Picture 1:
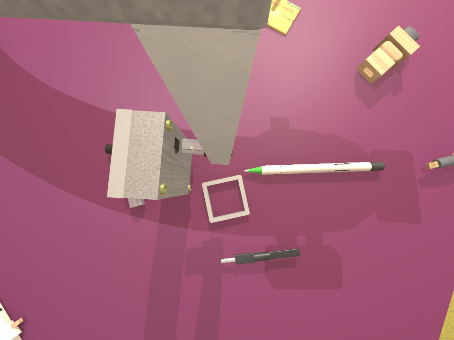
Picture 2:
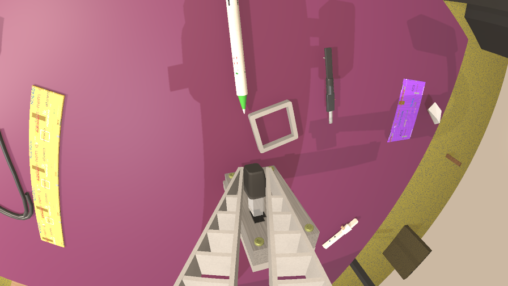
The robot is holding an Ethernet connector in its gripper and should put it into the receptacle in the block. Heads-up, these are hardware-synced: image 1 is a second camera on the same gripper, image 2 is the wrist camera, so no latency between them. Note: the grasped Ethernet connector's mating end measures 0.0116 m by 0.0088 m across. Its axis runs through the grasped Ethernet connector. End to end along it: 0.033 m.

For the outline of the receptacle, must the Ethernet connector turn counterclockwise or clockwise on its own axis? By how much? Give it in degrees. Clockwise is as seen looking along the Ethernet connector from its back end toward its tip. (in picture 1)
clockwise, 1 degree
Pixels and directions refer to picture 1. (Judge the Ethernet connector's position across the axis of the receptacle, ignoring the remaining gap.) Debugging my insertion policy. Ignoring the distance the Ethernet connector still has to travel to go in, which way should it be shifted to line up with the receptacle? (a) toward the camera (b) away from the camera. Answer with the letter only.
a
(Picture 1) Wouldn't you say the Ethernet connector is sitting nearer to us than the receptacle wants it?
No
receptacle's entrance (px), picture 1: (176, 144)
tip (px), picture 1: (182, 144)
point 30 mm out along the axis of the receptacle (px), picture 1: (222, 147)
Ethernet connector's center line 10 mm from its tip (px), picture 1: (197, 146)
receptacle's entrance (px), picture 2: (257, 215)
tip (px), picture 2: (255, 211)
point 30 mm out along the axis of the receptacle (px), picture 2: (257, 182)
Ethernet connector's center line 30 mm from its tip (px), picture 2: (253, 172)
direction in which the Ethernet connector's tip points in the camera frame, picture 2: [0.04, 0.95, 0.32]
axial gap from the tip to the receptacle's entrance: 3 mm
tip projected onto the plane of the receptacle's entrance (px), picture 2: (255, 214)
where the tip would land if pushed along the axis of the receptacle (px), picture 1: (177, 144)
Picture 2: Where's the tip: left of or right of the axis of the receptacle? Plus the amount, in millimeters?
left, 1 mm
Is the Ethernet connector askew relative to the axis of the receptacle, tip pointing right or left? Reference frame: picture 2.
right
